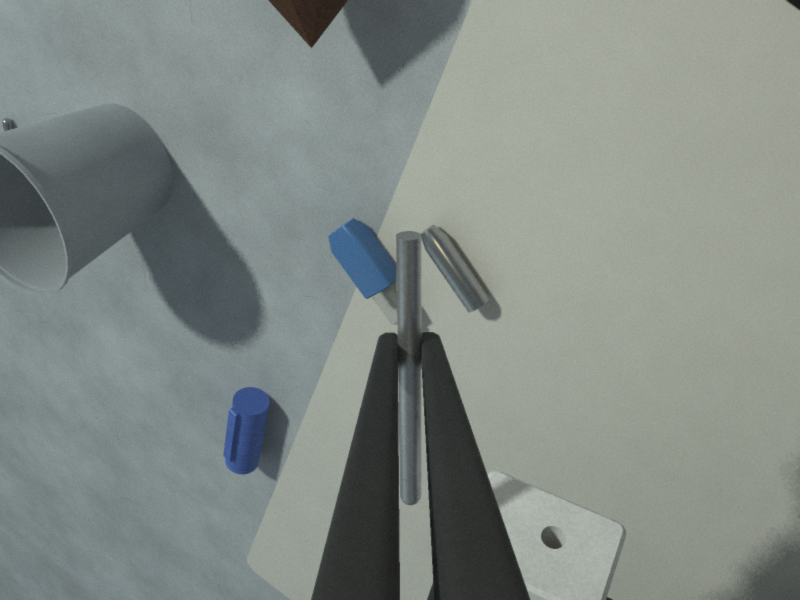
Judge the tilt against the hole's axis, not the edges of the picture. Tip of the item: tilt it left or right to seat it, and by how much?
Left by 7°
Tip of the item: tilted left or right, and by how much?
Right by 7°
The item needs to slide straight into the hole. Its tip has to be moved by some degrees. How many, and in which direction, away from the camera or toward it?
19 degrees, away from the camera.
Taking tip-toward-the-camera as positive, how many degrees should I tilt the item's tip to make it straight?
-19 degrees
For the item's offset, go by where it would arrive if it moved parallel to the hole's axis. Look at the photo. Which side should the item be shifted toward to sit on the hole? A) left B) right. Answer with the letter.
B
